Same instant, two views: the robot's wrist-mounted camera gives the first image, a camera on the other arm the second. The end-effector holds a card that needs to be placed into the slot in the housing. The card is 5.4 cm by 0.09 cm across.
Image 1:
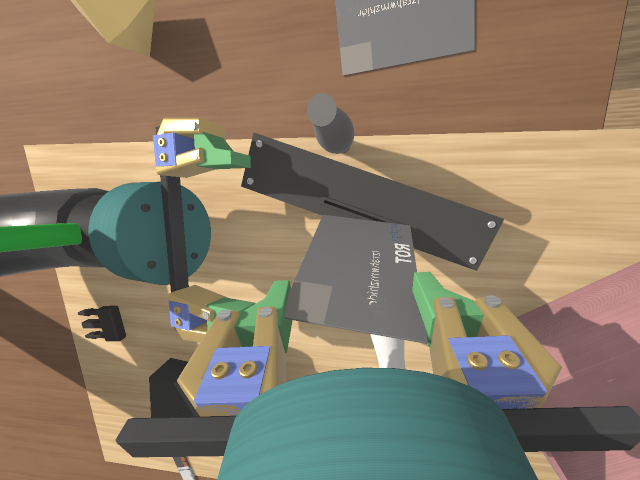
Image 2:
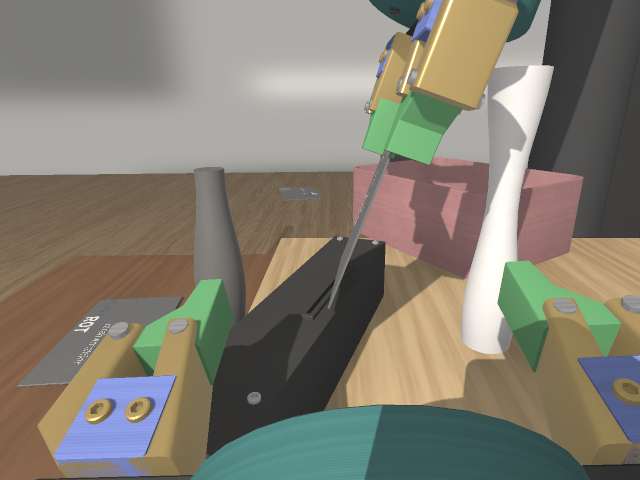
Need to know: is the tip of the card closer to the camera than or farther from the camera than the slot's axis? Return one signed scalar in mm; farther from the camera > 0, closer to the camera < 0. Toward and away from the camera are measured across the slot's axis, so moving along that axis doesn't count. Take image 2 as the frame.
0.3

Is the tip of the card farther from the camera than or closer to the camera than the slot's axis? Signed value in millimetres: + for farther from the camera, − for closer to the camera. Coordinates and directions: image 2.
0.3

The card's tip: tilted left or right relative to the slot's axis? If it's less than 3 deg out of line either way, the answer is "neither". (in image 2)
left

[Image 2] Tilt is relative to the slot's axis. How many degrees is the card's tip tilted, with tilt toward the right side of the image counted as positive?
-19.6°

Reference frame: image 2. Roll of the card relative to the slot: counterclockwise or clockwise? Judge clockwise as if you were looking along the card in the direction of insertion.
counterclockwise

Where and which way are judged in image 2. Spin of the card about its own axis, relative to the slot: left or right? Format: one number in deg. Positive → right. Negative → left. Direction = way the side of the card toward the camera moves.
12.9

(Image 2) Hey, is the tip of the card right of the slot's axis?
yes

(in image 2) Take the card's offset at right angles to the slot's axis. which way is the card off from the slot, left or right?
right

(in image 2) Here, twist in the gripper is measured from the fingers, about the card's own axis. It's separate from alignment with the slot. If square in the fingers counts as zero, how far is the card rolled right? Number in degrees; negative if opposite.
-7.9

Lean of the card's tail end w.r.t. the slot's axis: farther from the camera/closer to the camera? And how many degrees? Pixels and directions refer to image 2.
closer, 3.6 deg

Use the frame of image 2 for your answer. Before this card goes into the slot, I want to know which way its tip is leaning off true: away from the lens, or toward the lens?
Away from the lens
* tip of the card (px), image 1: (365, 220)
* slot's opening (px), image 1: (365, 215)
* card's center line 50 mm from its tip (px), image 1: (358, 269)
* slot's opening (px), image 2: (330, 286)
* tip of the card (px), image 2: (335, 280)
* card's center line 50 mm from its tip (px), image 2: (374, 184)
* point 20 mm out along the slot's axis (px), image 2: (330, 247)
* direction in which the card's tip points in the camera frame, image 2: [-0.32, 0.88, 0.35]
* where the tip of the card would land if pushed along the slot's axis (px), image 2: (335, 285)
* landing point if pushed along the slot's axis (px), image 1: (365, 219)
